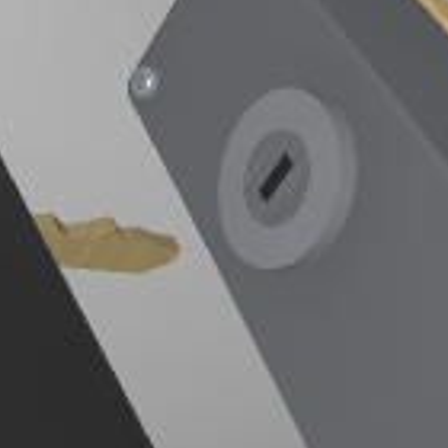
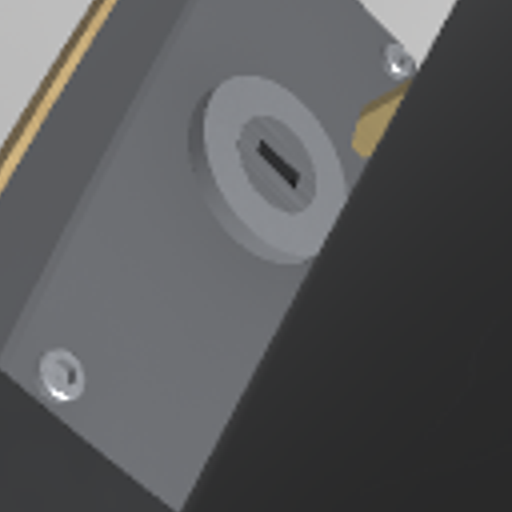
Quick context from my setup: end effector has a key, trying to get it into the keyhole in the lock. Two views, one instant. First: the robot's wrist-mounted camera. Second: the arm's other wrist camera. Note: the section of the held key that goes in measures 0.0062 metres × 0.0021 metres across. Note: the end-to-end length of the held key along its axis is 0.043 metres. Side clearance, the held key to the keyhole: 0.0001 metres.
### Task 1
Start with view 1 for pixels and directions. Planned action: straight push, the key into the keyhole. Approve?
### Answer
Not yet. Shift the key 9.4 mm up in the image and 6.7 mm away from the camera. Then push it straight in.
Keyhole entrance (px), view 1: (276, 177)
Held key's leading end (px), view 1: (173, 249)
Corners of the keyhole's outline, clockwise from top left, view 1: (285, 151), (294, 164), (266, 203), (258, 190)
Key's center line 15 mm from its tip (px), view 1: (56, 237)
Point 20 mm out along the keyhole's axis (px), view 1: (146, 161)
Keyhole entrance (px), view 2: (278, 164)
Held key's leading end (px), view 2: (359, 145)
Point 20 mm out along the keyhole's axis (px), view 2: (404, 92)
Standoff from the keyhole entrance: 19.3 mm
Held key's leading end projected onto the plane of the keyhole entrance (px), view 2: (234, 214)
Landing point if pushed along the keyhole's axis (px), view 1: (301, 258)
